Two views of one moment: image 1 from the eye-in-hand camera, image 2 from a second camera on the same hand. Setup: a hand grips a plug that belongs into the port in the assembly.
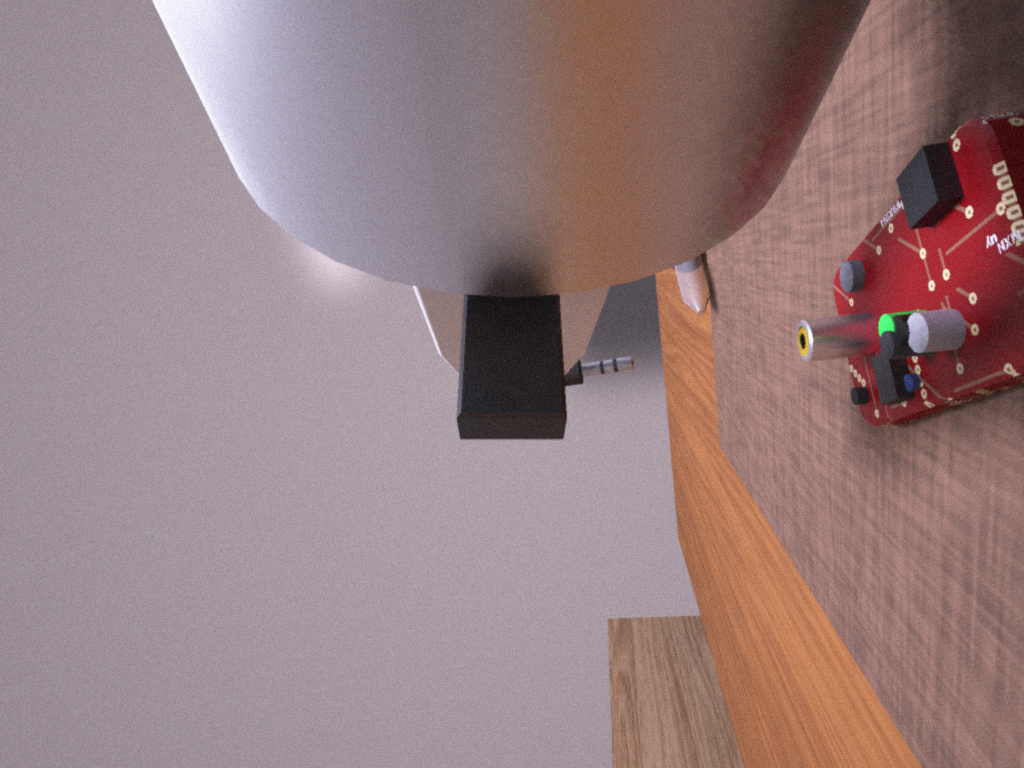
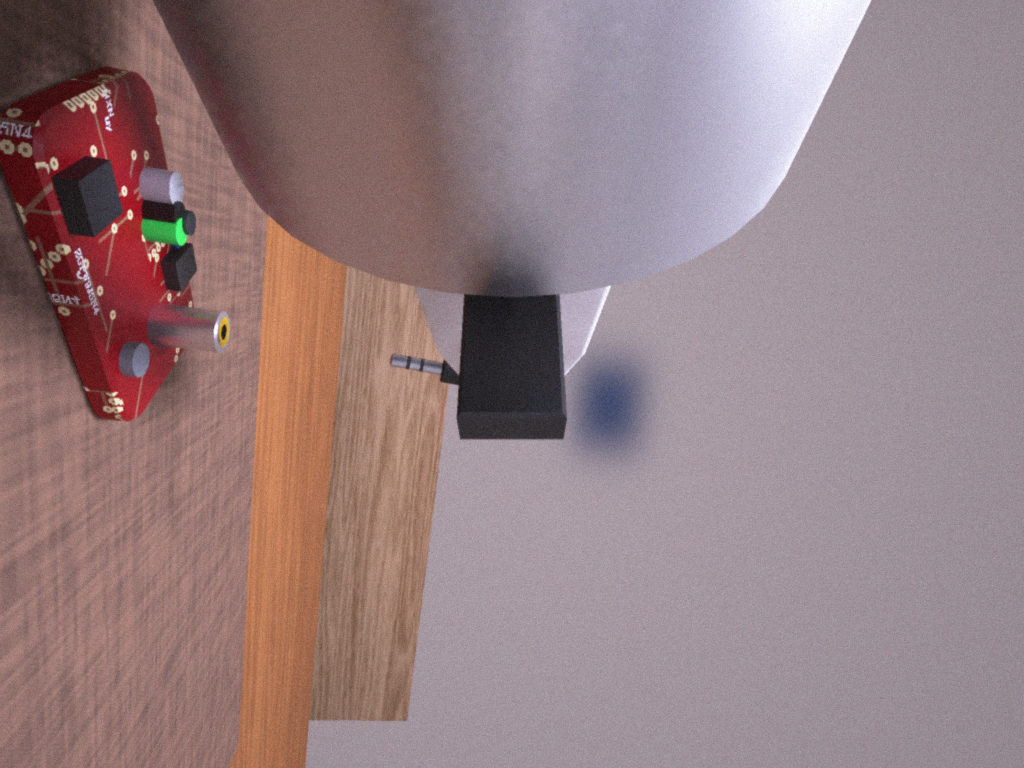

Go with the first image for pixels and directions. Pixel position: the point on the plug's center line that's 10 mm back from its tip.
x=595, y=368
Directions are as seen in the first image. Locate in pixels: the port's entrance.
x=803, y=341
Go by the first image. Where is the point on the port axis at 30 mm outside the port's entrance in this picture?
x=676, y=355
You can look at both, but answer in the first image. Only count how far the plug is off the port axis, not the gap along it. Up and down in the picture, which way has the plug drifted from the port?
Down
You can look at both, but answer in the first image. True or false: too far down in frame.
True
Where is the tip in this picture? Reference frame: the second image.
x=390, y=359
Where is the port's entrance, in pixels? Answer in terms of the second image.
x=223, y=332
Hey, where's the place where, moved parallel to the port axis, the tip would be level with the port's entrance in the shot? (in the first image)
x=799, y=344
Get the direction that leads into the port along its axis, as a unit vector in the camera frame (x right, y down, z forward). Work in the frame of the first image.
[0.98, -0.11, -0.17]
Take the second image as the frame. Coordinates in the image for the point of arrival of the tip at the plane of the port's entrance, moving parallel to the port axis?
x=225, y=340
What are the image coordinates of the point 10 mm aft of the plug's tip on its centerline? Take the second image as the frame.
x=428, y=366
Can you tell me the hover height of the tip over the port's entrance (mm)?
40 mm
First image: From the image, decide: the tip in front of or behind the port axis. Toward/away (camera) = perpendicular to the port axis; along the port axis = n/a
Behind
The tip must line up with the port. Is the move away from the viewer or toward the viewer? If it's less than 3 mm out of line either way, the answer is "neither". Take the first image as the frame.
neither
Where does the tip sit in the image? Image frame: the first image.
x=633, y=362
